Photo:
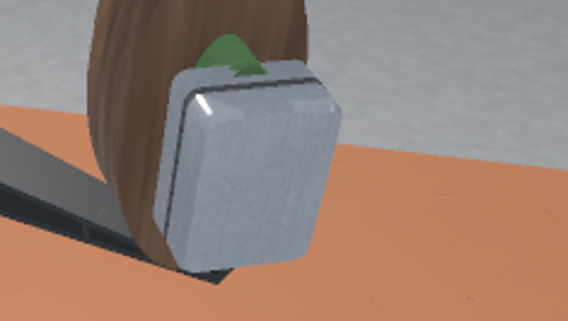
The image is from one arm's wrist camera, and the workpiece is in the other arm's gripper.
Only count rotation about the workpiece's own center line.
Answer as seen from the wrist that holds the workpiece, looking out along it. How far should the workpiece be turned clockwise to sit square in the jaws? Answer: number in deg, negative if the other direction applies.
12
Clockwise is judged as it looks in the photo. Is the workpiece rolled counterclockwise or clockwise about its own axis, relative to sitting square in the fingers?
Clockwise
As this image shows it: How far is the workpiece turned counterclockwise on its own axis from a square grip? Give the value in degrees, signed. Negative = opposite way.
-12
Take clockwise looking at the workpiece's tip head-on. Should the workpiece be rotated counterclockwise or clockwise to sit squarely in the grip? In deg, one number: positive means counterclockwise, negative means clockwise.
12
